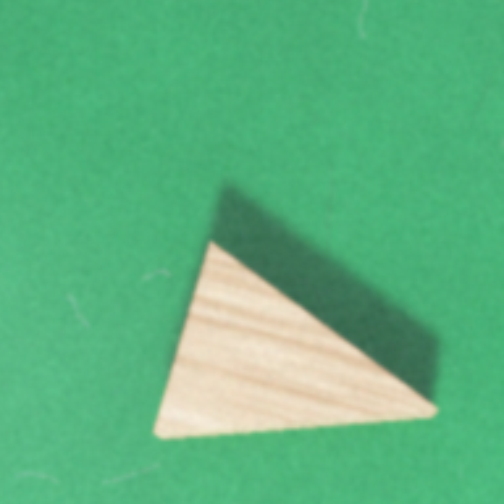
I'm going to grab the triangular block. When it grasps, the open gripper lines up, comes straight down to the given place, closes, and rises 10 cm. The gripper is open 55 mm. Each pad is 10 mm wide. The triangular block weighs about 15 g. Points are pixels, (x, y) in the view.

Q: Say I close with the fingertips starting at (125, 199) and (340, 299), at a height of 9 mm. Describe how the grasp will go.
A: A finger catches its edge, and pushes it aside.
